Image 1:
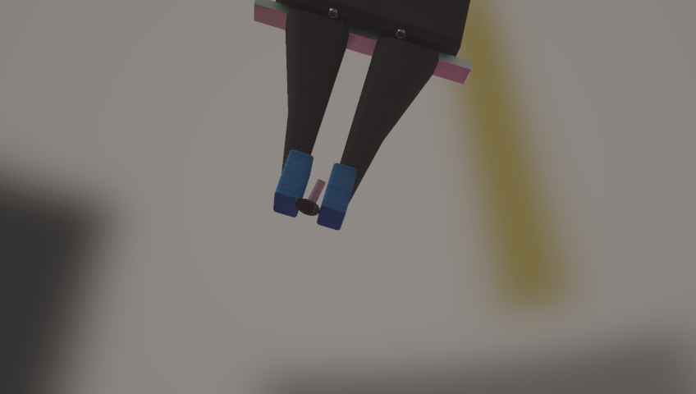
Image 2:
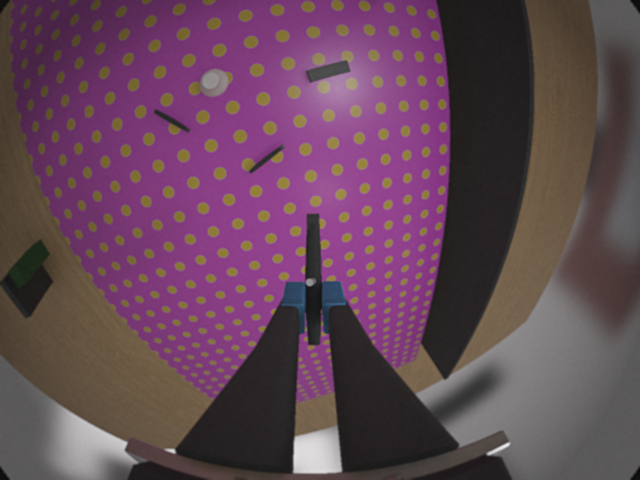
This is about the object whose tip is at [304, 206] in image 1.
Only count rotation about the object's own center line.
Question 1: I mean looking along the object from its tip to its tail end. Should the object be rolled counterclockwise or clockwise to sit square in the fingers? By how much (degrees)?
counterclockwise, 10°
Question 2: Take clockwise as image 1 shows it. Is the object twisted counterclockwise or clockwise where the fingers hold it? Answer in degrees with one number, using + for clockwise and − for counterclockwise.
10
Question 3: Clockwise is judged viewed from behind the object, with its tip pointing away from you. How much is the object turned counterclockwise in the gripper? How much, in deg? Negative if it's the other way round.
10
